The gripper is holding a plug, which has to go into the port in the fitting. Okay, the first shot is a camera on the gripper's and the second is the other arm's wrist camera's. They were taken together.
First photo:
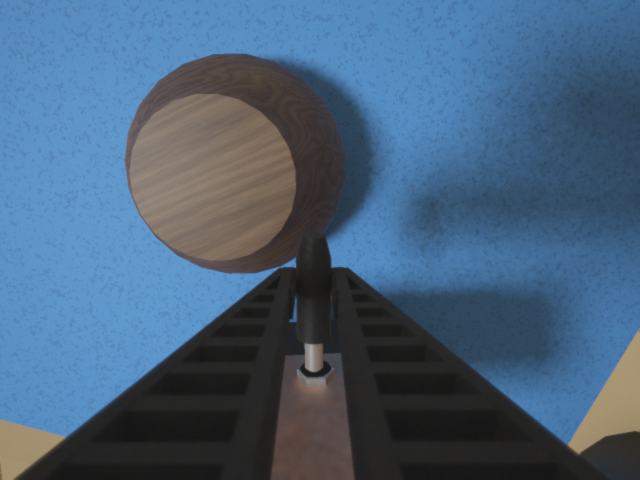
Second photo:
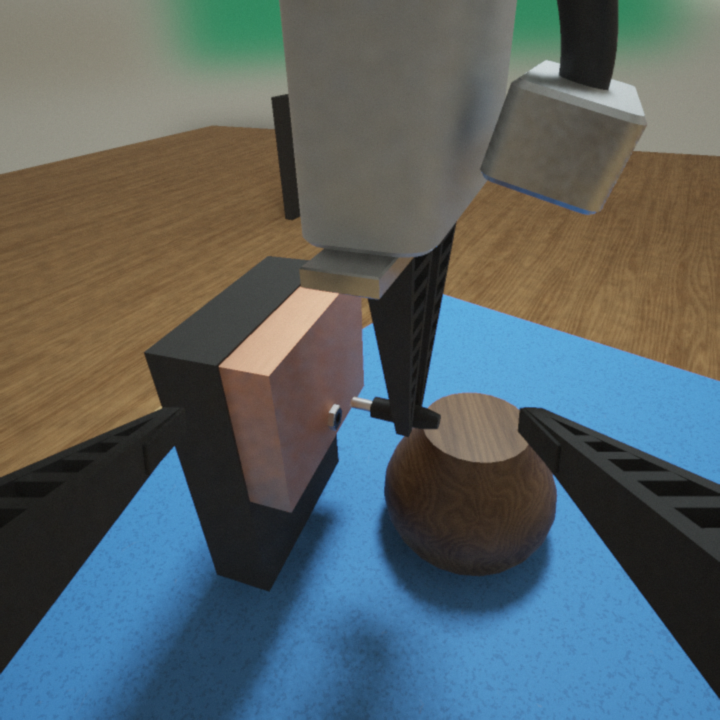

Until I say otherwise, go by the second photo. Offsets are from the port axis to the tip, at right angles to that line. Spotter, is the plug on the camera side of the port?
Yes
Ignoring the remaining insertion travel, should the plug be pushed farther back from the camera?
Yes.
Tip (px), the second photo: (351, 402)
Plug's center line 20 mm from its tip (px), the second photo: (392, 411)
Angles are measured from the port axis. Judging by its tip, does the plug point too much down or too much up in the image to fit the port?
up
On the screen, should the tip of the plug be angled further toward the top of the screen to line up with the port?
No
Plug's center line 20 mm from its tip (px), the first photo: (313, 308)
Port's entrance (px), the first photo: (315, 368)
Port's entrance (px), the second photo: (338, 418)
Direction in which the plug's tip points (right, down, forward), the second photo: [-0.92, -0.19, 0.34]
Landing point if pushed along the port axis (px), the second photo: (336, 399)
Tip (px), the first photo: (313, 368)
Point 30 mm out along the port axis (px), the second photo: (397, 430)
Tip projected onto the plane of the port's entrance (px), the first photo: (315, 390)
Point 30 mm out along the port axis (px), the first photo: (310, 286)
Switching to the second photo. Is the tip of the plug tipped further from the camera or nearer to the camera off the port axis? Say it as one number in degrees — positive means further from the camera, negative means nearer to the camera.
2
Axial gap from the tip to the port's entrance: 8 mm
